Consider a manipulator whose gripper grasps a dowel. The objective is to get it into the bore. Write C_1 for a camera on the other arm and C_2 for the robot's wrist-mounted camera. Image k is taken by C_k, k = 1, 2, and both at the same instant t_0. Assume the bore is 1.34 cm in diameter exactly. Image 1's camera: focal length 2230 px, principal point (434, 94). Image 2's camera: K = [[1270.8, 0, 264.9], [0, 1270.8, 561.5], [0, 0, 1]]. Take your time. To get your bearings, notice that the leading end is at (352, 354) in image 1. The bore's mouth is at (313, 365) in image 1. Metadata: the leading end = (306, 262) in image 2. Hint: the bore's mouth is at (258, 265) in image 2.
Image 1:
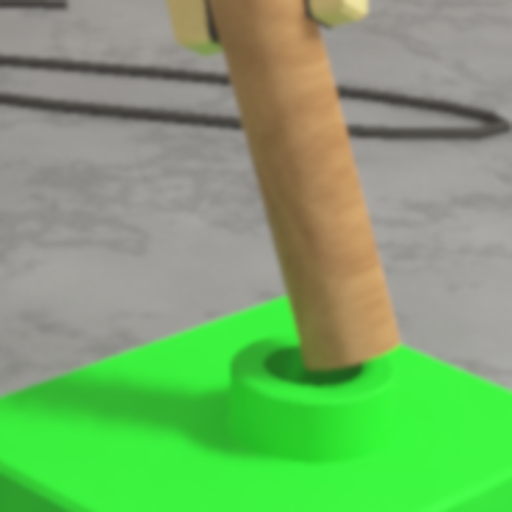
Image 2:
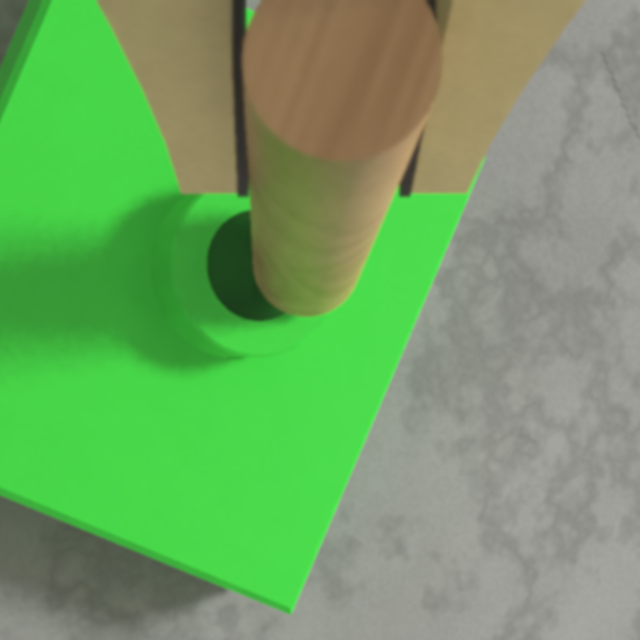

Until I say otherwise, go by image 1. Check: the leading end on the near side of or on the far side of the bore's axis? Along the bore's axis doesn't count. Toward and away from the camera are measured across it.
near side
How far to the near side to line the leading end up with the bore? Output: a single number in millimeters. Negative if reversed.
-1
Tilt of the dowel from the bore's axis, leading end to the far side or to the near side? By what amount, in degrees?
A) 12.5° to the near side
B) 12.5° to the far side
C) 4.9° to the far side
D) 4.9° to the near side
A
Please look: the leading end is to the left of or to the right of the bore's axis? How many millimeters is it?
right, 5 mm
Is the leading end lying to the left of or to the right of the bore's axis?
right
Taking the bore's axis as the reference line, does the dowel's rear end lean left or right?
left
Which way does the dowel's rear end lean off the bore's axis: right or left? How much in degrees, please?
left, 17.9°
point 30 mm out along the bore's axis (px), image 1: (325, 152)
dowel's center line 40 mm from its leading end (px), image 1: (277, 62)
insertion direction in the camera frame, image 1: [-0.07, 0.95, 0.30]
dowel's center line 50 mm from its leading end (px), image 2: (326, 151)
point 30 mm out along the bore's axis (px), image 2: (363, 244)
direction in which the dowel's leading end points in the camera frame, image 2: [0.00, -0.05, 1.00]
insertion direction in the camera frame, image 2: [-0.36, -0.15, 0.92]
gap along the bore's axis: 3 mm
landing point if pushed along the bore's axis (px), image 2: (298, 264)
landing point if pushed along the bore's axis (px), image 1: (351, 371)
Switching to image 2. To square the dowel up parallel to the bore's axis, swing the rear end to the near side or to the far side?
far side
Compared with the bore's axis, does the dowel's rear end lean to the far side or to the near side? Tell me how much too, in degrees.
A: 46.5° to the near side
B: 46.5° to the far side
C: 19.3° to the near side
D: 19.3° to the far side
C
